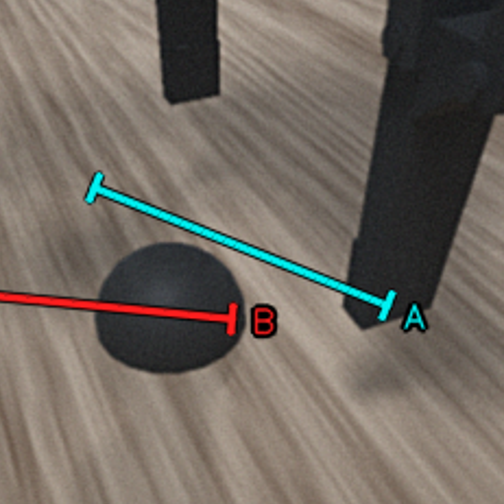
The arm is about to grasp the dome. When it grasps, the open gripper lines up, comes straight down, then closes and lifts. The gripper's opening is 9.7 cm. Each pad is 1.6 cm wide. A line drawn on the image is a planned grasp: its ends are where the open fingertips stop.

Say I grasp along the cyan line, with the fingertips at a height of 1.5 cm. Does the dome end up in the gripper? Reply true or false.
false
